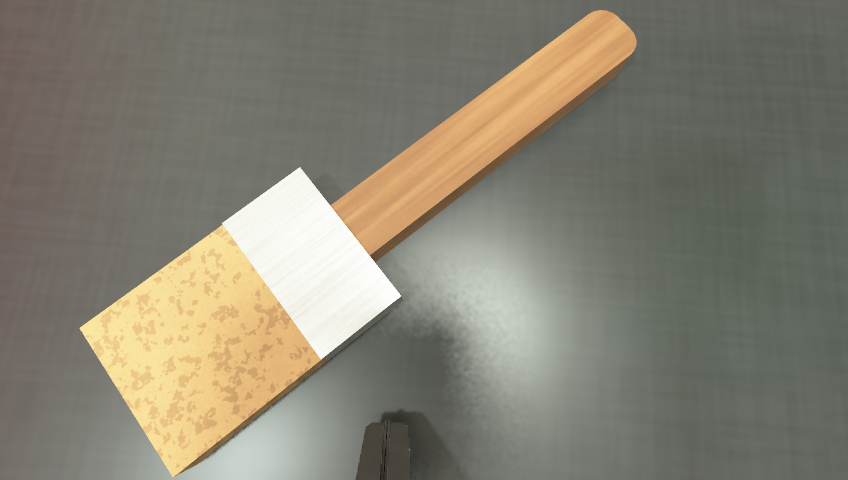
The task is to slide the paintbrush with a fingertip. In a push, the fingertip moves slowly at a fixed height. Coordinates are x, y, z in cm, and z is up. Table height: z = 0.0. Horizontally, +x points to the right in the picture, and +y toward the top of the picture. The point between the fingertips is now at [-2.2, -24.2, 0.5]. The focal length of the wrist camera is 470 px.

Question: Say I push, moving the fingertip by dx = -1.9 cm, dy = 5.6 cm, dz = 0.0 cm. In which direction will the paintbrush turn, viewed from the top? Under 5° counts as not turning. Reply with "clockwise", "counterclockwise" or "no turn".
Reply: clockwise
